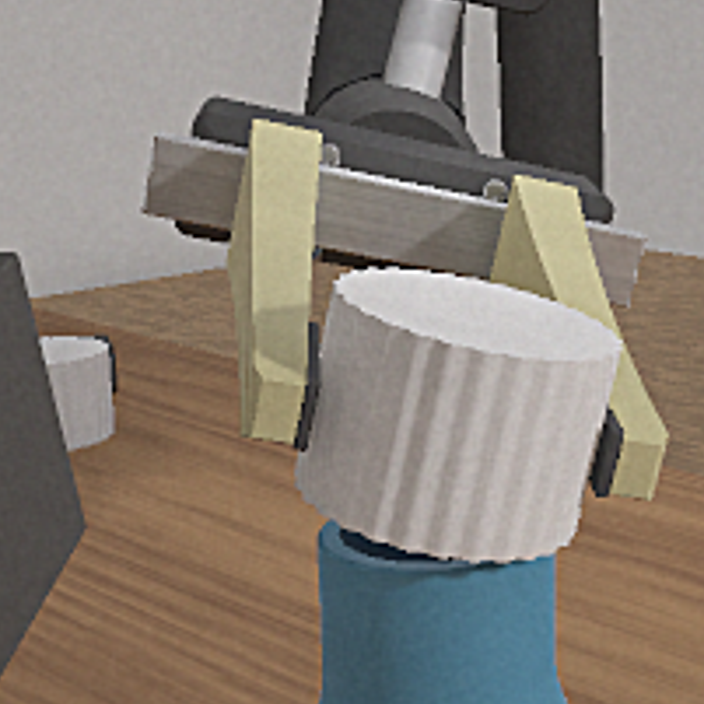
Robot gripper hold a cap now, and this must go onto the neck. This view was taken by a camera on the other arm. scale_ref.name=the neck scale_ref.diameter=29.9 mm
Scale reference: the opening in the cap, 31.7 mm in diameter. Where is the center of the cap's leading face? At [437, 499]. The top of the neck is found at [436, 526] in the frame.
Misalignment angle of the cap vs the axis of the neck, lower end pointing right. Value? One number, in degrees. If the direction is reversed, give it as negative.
-13
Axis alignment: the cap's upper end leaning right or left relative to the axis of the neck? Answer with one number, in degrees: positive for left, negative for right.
-13
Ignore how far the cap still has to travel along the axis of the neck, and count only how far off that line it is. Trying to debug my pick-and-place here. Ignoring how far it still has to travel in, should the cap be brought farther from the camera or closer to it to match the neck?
Farther
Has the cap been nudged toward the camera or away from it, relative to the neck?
Toward it
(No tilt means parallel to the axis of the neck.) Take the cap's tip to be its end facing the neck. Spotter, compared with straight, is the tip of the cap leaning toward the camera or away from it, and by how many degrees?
Away from the camera, 2°
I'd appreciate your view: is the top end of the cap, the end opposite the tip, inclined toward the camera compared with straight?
Yes
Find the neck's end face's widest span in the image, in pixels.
227 px
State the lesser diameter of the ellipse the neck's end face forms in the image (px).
79 px
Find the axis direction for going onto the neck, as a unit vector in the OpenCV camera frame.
[-0.01, 0.98, 0.21]
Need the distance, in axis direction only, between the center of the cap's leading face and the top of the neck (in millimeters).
4.4 mm
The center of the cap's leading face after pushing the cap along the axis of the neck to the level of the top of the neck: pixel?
[438, 532]
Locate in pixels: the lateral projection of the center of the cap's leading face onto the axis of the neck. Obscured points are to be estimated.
[435, 493]
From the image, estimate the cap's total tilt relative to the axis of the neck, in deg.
14°
